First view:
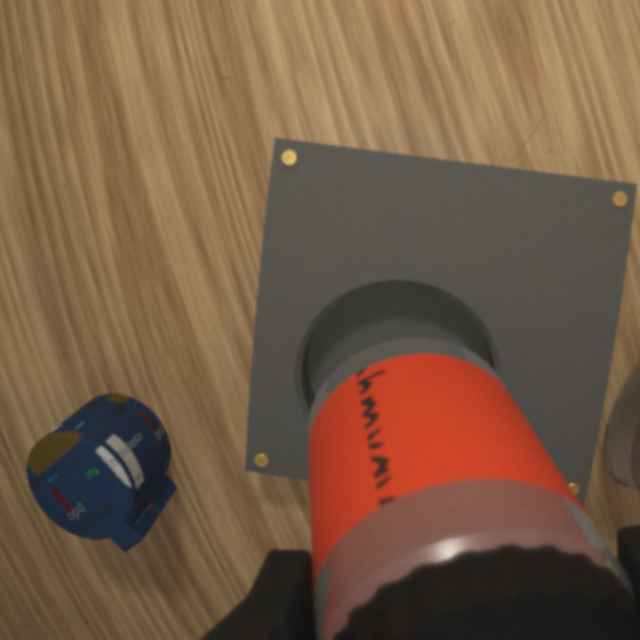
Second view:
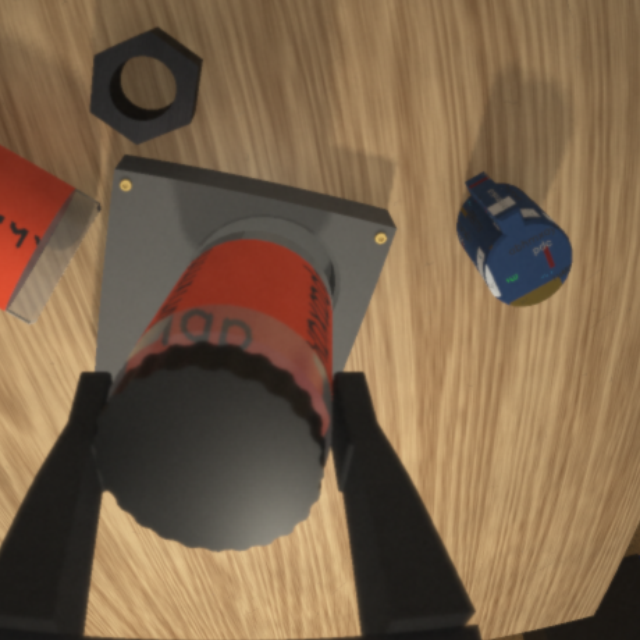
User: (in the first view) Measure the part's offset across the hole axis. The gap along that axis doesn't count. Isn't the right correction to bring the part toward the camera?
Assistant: Yes

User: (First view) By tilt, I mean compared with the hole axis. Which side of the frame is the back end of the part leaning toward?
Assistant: Right

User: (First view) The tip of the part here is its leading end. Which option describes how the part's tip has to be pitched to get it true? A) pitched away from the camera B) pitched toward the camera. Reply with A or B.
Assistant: A

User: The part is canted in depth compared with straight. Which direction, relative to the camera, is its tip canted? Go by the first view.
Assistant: Toward the camera

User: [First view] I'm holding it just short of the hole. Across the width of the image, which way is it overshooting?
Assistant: To the right.

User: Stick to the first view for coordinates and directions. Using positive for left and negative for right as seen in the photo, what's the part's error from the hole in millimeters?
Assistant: -3 mm
